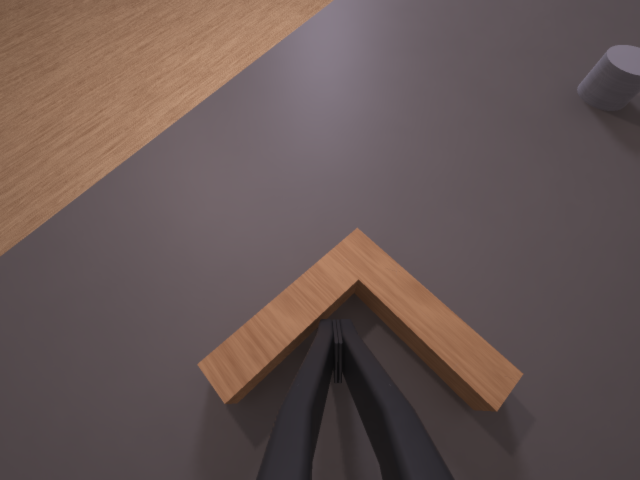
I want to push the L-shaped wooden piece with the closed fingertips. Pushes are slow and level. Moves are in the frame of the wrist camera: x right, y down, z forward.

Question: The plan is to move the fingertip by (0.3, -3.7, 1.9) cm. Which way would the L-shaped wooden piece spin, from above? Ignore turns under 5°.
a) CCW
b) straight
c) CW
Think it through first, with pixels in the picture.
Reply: The push goes from (335, 337) to (338, 271).
In the picture, it goes mostly up.
The center of mass is at (355, 317).
The push's line passes left of the center of mass.
Pushing up, left of the center of mass, turns it clockwise.
Answer: c

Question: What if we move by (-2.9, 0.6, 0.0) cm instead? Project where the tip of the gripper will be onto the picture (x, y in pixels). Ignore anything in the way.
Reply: (286, 346)
